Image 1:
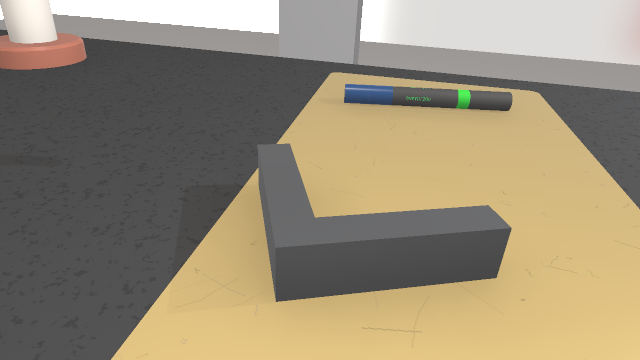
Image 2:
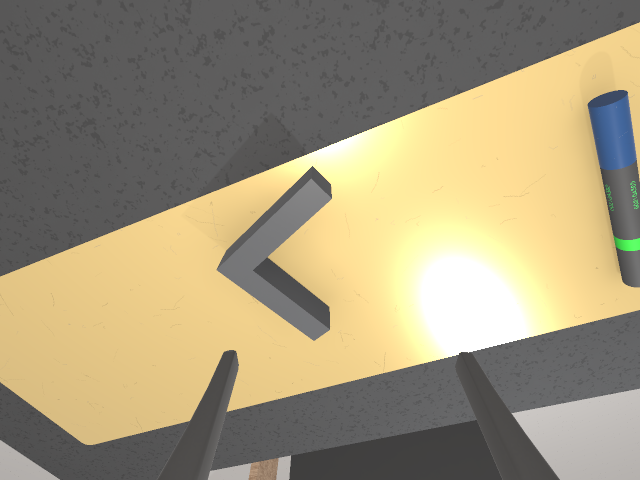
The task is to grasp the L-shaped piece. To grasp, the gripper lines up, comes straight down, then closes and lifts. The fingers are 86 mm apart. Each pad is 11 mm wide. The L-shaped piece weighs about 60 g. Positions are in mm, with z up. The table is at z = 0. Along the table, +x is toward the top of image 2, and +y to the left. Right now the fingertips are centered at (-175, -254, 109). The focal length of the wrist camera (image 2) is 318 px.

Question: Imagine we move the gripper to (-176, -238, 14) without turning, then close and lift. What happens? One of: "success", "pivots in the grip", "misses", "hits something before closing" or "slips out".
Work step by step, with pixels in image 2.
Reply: Open fingertips: (247, 240) and (378, 241)
Their height above the table: 14 mm
Way in: a finger hits the L-shaped piece at (239, 254).
Answer: hits something before closing
